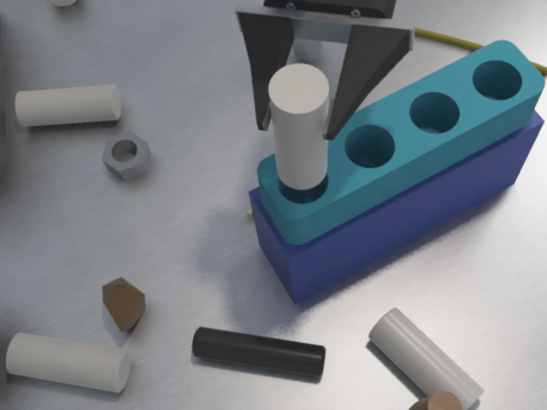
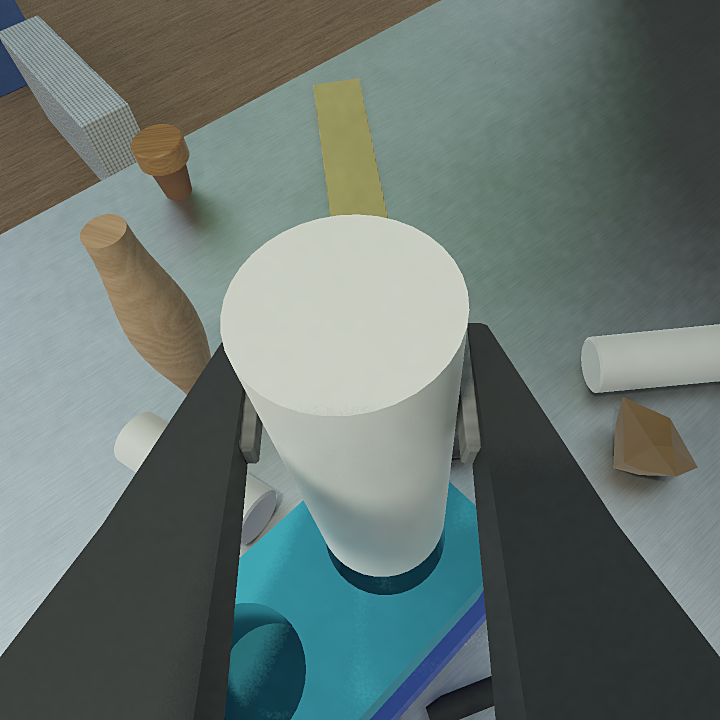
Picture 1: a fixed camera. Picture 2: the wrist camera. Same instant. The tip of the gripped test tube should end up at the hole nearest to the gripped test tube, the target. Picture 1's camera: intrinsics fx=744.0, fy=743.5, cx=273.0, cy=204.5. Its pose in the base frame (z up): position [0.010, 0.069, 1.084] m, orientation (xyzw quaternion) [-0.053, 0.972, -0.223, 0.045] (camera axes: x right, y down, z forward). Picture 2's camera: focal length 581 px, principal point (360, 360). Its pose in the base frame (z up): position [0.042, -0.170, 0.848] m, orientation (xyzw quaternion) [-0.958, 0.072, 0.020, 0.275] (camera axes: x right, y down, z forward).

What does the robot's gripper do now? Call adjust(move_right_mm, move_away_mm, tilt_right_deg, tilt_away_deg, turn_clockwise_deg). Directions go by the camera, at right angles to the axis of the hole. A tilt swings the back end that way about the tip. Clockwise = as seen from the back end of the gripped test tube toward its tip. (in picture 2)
adjust(0.0, 0.0, 1, 0, 0)
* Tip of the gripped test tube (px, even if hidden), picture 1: (301, 168)
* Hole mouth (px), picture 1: (302, 180)
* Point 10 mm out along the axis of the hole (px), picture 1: (302, 172)
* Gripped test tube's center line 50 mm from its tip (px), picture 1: (299, 120)
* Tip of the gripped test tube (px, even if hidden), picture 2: (381, 512)
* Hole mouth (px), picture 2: (384, 531)
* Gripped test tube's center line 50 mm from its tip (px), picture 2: (363, 414)
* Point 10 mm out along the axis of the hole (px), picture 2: (383, 519)
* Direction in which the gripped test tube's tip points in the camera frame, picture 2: [0.09, 0.53, 0.85]
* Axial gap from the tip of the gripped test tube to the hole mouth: 15.5 mm
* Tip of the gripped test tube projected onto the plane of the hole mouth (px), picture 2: (384, 531)
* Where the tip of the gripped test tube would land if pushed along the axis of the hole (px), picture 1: (302, 181)
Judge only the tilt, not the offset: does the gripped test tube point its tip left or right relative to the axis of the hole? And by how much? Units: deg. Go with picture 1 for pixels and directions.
Left, 0.6°
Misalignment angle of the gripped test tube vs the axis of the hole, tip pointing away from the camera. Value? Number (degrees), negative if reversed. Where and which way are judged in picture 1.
0.2
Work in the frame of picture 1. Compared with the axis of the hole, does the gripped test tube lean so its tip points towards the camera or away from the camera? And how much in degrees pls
Away, 0.2°
